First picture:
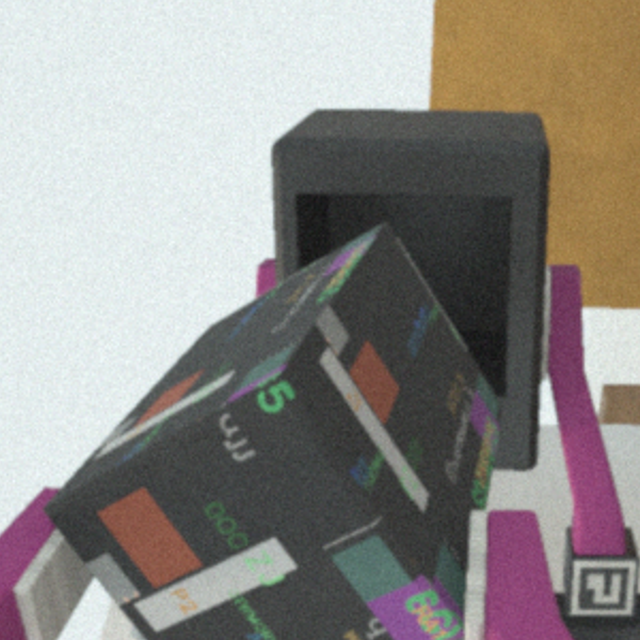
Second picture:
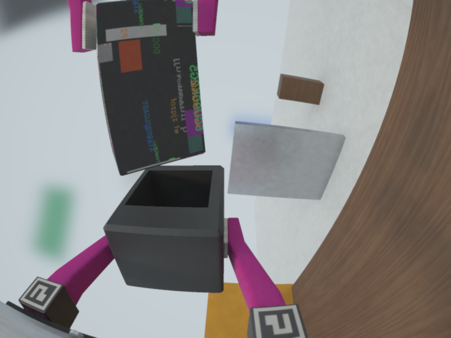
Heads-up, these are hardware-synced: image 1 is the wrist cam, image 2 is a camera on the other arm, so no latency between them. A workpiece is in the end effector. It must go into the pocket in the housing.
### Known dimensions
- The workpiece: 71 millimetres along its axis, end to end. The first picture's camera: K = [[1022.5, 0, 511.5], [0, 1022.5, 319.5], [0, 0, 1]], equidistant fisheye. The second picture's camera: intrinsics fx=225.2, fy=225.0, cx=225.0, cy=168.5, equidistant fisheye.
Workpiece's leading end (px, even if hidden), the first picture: (354, 363)
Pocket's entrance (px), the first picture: (403, 297)
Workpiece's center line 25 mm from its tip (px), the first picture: (324, 421)
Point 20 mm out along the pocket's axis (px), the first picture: (392, 332)
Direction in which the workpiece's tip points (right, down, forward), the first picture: [0.06, -0.34, 0.94]
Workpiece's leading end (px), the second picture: (153, 153)
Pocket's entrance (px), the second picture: (173, 185)
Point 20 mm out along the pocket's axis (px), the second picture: (169, 152)
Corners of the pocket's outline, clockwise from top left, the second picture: (148, 170), (212, 170), (208, 207), (124, 205)
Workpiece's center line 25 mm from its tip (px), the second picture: (145, 105)
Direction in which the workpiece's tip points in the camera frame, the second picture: [0.06, 0.91, 0.40]
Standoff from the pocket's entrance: 22 mm
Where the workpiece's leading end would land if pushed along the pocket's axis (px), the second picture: (158, 190)
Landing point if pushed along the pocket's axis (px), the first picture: (369, 323)
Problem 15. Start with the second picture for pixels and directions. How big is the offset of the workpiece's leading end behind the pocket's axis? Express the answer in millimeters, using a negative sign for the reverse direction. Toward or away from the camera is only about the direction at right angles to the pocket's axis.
-3
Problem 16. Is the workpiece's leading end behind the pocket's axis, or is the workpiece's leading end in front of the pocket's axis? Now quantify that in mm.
3 mm in front
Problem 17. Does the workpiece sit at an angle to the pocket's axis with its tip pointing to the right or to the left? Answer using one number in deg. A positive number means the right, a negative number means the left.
3
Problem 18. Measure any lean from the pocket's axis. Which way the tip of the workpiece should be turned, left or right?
It should be turned to the left.
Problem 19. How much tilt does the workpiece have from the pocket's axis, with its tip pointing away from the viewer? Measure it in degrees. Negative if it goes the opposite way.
-1
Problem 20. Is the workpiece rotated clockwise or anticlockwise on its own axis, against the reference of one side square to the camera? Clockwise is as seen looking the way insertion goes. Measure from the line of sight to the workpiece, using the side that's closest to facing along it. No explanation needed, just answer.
Anticlockwise
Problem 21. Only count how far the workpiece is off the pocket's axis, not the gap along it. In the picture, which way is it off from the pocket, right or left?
left
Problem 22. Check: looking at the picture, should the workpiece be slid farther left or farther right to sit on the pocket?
Farther right
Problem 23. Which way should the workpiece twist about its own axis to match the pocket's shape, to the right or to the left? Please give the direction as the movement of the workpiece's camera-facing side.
Left
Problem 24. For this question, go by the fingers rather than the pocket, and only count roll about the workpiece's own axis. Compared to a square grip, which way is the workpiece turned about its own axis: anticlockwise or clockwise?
Anticlockwise
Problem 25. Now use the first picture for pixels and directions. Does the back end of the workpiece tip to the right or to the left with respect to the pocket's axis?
Left
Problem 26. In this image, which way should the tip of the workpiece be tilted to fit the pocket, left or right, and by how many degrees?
Left, 4 degrees
